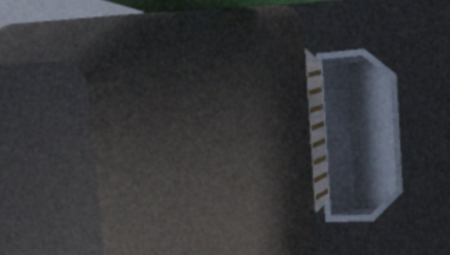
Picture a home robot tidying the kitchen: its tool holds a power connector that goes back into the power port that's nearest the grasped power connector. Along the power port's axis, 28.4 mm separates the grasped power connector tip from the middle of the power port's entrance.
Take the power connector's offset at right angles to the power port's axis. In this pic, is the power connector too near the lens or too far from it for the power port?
Too near

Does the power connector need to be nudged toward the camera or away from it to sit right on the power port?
Away from it

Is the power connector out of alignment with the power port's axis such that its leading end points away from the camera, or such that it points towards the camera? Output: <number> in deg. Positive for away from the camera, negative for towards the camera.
0.1

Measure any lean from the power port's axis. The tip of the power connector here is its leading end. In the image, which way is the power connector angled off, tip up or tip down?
Tip up

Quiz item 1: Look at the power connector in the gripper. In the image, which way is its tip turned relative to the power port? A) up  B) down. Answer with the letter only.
A

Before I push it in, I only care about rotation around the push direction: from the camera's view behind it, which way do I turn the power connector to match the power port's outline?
Counterclockwise

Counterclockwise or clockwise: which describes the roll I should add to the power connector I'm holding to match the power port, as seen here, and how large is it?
Counterclockwise, 2.3°.

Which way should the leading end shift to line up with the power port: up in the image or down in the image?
down

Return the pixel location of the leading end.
[286, 132]

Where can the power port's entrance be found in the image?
[359, 135]

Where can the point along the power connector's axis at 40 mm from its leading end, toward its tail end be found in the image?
[57, 216]

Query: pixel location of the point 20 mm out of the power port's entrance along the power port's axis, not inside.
[301, 139]

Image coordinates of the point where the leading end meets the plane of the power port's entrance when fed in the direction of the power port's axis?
[373, 128]

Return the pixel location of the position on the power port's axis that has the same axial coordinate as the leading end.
[270, 141]

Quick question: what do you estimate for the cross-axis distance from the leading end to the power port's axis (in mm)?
2.0 mm
